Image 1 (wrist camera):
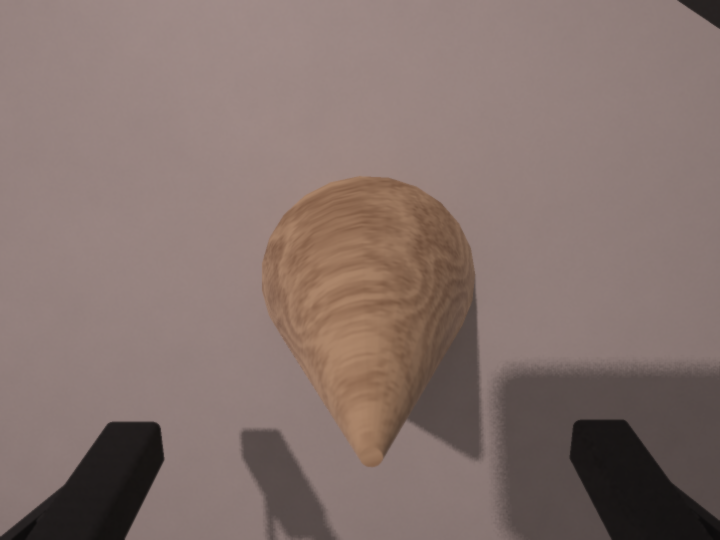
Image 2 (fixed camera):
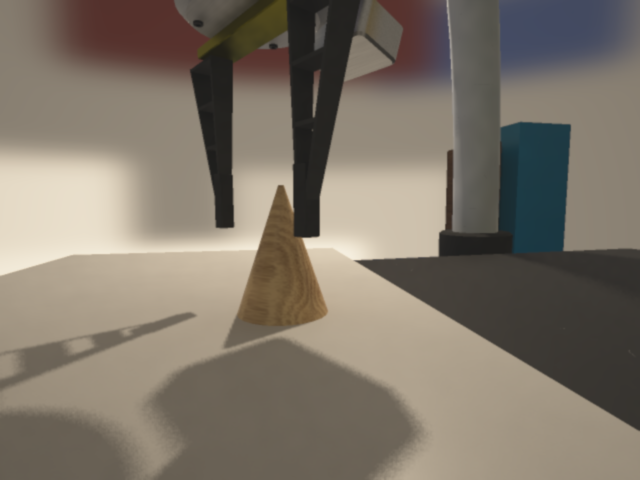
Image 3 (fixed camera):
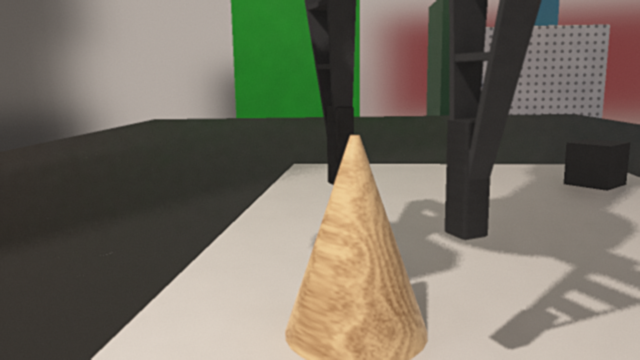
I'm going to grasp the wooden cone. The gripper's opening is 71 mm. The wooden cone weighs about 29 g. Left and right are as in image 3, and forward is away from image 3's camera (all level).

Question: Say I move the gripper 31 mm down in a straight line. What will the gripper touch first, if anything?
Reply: Nothing
